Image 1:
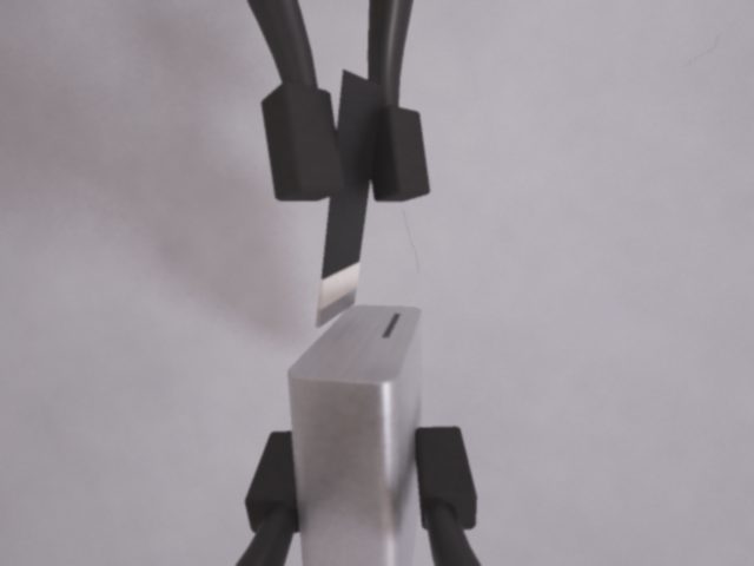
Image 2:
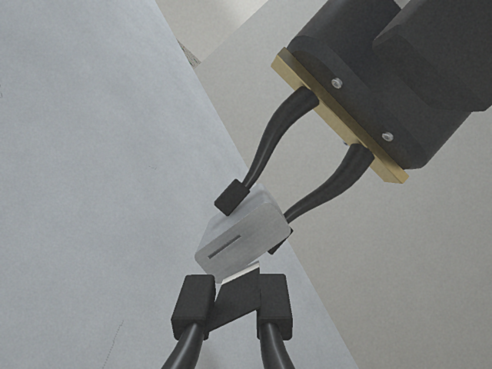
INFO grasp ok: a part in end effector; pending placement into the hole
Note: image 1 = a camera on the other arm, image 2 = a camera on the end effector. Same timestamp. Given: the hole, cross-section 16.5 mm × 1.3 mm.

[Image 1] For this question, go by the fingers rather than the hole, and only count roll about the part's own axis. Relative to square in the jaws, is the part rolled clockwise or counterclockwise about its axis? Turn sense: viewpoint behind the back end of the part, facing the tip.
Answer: counterclockwise

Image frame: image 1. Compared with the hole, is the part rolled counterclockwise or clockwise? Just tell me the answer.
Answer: clockwise

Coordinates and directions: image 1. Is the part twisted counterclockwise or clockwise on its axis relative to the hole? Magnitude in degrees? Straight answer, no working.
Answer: clockwise, 11 degrees

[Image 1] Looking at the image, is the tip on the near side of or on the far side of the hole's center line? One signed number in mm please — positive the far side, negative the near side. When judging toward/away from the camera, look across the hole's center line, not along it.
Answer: 2.5

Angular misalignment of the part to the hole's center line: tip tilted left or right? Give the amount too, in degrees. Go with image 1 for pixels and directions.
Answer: left, 9 degrees

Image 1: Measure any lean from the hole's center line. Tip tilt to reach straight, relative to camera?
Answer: 8° toward the camera.

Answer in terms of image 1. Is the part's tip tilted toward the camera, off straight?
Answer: No.

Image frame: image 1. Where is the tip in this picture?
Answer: [336, 314]

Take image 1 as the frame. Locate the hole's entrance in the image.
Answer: [391, 323]

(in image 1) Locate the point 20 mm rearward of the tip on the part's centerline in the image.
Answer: [347, 221]

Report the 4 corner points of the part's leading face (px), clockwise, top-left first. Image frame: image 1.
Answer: [315, 327], [351, 302], [354, 303], [318, 328]

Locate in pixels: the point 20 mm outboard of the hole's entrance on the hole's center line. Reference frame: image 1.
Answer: [390, 226]

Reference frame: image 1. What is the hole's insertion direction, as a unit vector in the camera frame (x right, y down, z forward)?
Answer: [0.02, 0.98, 0.22]

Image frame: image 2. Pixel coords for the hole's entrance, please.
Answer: [224, 247]

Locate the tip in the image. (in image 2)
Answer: [241, 269]

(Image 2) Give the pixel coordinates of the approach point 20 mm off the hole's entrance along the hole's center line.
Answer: [219, 269]

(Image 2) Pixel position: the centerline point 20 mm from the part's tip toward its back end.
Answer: [238, 285]

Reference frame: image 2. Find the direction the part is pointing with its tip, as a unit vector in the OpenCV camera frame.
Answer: [0.04, 0.04, 1.00]

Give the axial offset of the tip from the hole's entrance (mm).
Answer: 1.6 mm

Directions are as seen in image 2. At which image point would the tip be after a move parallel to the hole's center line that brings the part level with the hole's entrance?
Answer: [241, 267]

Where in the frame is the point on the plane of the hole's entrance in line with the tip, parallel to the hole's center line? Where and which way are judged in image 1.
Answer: [336, 321]
